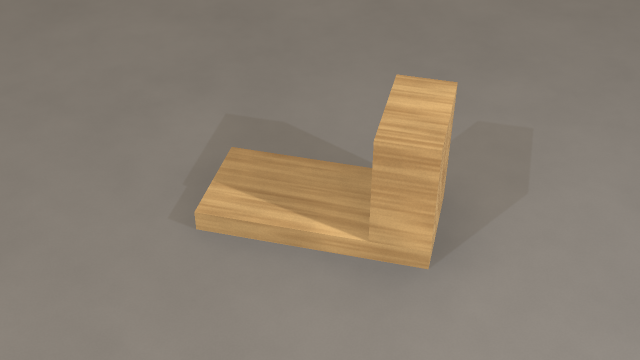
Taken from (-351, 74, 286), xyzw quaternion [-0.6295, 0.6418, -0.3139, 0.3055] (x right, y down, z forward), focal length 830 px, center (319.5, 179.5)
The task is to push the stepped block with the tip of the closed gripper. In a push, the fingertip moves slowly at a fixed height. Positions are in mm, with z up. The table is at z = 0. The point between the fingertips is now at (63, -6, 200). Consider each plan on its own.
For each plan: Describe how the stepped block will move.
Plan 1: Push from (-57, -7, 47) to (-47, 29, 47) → It slides, and turns clockwise by about 15° (seen from above).
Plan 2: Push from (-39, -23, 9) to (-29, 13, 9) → It slides along with almost no turn.
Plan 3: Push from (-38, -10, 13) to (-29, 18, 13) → It slides along with almost no turn.
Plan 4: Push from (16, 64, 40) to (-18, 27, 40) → It slides, and turns clockwise by about 25° (seen from above).
